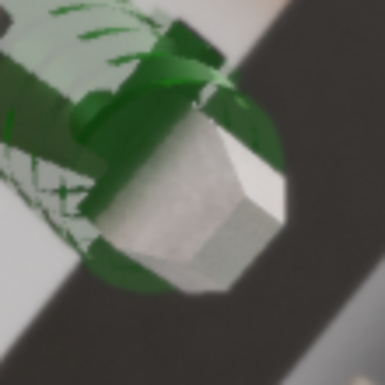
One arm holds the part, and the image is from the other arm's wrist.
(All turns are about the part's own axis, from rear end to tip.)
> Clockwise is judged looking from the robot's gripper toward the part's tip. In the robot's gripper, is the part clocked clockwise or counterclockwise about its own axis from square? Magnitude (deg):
Clockwise, 5.0°
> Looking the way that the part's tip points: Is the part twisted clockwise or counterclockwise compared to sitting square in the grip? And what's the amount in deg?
Clockwise, 5.0°
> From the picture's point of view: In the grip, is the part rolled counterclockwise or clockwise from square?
Counterclockwise
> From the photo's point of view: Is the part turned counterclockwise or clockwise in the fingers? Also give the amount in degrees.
Counterclockwise, 5.0°
